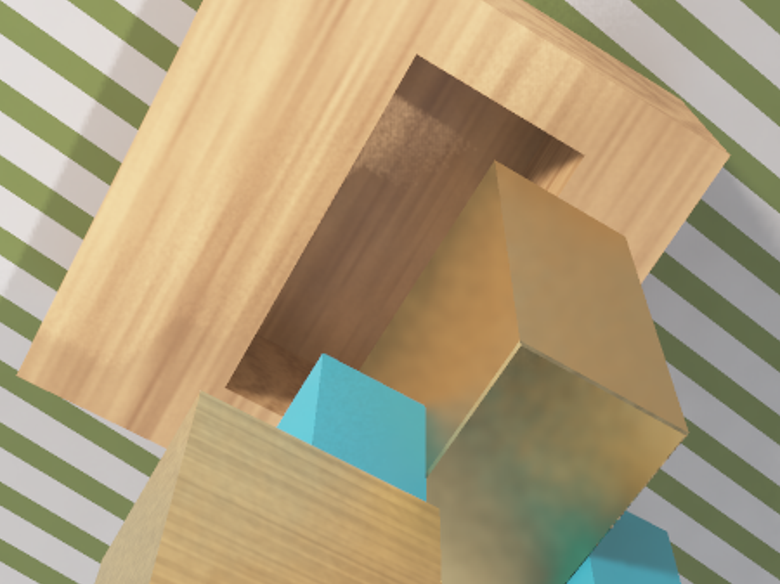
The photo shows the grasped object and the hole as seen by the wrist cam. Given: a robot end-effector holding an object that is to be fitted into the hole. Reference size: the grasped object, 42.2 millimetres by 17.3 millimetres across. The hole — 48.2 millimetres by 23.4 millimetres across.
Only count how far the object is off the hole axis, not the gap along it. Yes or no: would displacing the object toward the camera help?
Yes
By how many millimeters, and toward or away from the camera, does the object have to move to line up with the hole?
4.9 mm toward the camera.
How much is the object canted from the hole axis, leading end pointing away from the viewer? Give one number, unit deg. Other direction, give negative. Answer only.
-4
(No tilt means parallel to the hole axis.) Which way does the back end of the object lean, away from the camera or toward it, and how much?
Away from the camera, 4 degrees.
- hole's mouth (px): (398, 275)
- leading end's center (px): (460, 345)
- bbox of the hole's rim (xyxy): [224, 53, 584, 467]
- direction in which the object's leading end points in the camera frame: [0.00, -0.54, 0.84]
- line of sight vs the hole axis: 20°
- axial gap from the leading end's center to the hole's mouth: 12.8 mm
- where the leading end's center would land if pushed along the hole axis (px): (453, 306)
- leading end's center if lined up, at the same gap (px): (401, 313)
